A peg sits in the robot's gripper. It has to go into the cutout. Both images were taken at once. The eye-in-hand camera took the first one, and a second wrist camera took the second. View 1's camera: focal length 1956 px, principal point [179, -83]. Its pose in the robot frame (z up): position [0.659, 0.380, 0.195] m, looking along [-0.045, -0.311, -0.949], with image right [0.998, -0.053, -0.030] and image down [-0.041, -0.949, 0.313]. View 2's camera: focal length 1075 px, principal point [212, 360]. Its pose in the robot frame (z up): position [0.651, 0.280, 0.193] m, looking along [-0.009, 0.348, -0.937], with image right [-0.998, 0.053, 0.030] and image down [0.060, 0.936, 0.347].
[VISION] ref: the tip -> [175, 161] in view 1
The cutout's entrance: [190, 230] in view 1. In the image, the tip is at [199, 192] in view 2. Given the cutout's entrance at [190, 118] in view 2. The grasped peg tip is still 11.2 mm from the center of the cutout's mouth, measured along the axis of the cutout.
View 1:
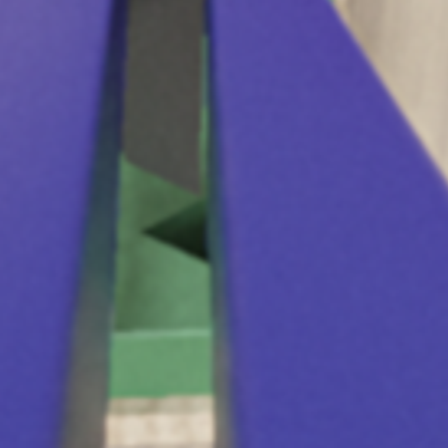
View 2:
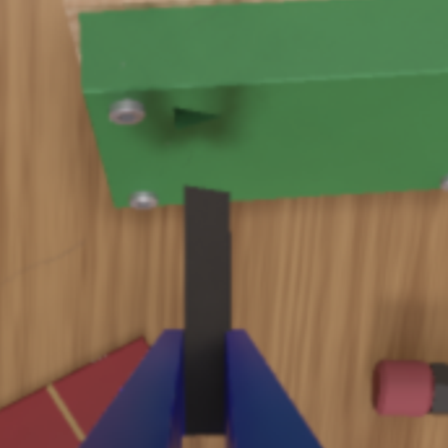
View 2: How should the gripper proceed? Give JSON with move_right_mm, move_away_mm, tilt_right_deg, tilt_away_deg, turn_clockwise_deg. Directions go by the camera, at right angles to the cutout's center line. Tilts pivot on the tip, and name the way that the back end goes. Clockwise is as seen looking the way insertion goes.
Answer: {"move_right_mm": -0.6, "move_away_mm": 0.0, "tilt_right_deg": 4, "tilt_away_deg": -5, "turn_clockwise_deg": 0}
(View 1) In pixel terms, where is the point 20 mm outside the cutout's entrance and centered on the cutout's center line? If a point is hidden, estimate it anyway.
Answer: [176, 100]
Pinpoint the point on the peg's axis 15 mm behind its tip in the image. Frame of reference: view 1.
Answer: [174, 42]
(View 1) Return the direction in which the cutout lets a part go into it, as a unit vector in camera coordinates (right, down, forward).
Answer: [0.06, 0.64, 0.76]
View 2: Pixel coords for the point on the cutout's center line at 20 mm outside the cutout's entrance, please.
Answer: [199, 253]
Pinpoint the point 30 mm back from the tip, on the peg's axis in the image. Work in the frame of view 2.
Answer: [199, 406]
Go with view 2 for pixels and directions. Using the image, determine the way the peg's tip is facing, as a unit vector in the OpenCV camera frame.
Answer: [0.00, -0.99, 0.11]
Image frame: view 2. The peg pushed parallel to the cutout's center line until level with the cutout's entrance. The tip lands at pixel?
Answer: [195, 117]
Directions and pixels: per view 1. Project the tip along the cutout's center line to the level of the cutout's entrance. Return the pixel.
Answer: [182, 231]
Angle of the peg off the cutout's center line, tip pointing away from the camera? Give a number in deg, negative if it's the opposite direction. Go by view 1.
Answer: -5
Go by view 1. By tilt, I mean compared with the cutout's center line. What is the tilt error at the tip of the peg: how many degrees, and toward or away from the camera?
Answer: 5° toward the camera
